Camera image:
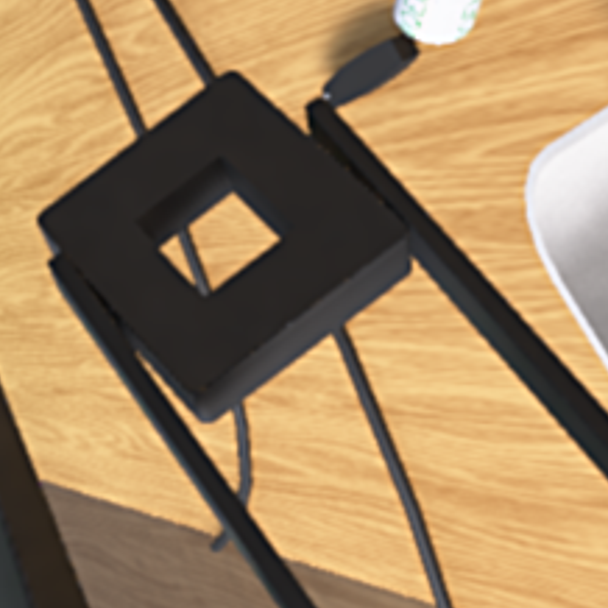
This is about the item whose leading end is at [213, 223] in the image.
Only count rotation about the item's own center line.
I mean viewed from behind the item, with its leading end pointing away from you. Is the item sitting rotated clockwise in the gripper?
yes
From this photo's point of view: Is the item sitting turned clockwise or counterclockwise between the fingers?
counterclockwise
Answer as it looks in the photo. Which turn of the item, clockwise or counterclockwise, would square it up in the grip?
clockwise
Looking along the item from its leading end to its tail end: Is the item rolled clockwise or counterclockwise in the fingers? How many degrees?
counterclockwise, 6 degrees
